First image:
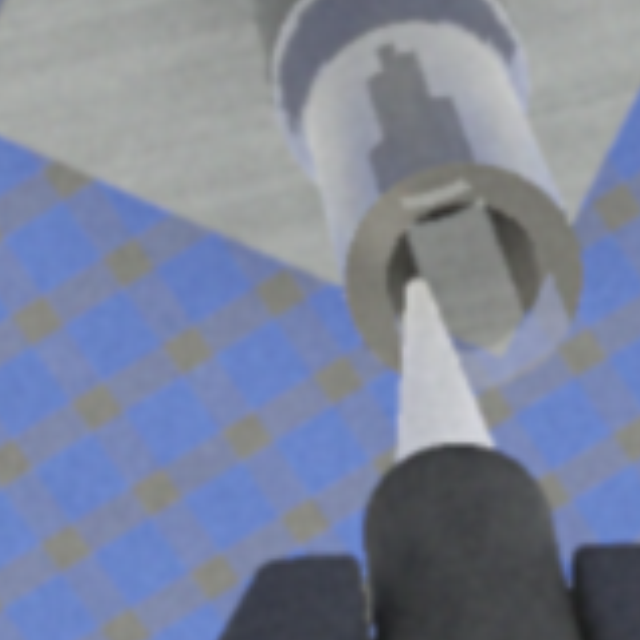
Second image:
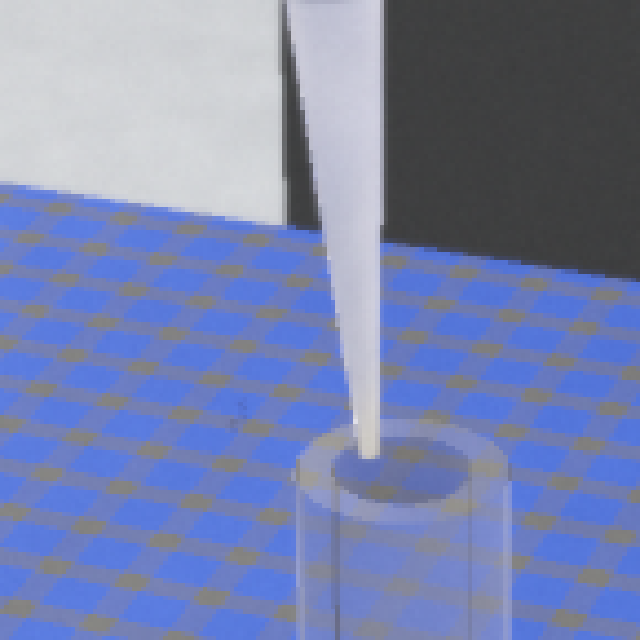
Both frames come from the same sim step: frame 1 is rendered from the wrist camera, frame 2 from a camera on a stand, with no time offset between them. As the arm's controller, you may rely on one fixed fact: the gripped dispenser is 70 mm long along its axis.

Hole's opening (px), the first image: (463, 277)
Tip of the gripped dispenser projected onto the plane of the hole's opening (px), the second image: (368, 456)
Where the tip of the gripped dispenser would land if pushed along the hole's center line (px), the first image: (417, 289)
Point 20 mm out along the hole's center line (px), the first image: (502, 395)
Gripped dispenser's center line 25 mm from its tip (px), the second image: (341, 86)
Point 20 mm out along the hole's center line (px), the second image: (399, 175)
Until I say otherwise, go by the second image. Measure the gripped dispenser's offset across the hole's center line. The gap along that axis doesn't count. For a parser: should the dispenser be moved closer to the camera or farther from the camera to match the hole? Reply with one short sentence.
It should be moved closer to the camera.
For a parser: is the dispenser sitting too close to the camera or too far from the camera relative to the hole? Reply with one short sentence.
It is too far from the camera.
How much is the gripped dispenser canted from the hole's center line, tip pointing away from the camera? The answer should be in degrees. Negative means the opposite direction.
0
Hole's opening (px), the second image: (402, 469)
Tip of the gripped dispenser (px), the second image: (368, 453)
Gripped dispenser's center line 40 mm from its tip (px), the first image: (467, 591)
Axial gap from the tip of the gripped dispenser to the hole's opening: 0 mm
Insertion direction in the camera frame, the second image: [0.04, 0.93, 0.37]
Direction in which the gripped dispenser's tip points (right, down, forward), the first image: [0.04, -0.29, 0.96]
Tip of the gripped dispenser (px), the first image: (417, 290)
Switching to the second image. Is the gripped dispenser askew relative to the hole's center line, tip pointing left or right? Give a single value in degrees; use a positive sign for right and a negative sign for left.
3
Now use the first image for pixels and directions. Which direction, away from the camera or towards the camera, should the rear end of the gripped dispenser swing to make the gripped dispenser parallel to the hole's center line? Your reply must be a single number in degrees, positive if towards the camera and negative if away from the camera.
2
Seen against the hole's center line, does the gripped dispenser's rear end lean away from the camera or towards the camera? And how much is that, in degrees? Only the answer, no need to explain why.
Away, 2°
